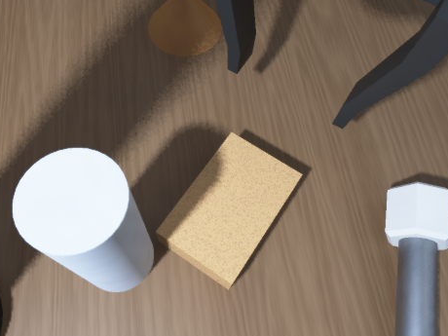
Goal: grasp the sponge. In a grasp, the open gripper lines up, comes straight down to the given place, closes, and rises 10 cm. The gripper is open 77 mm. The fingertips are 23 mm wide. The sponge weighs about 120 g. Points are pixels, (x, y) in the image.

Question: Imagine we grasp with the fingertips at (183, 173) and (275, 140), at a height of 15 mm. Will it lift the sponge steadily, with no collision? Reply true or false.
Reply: false
